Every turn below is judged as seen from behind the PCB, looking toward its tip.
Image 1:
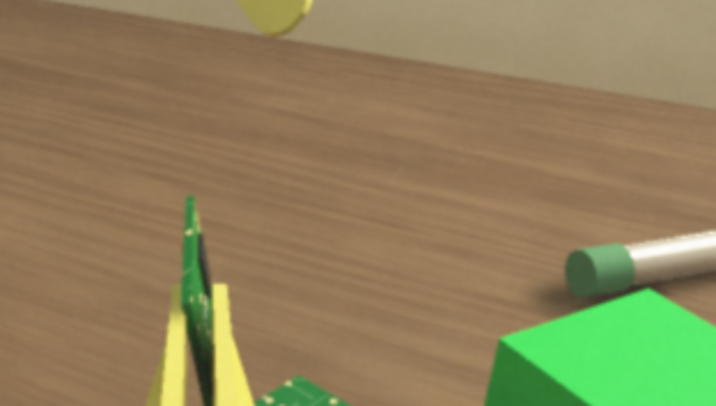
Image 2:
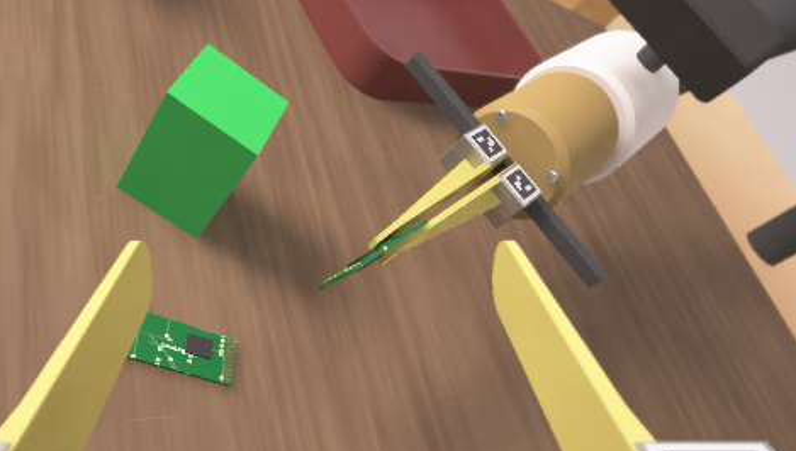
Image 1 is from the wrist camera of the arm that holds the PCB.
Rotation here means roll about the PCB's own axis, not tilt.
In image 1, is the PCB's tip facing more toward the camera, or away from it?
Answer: away
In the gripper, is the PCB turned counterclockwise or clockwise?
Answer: counterclockwise
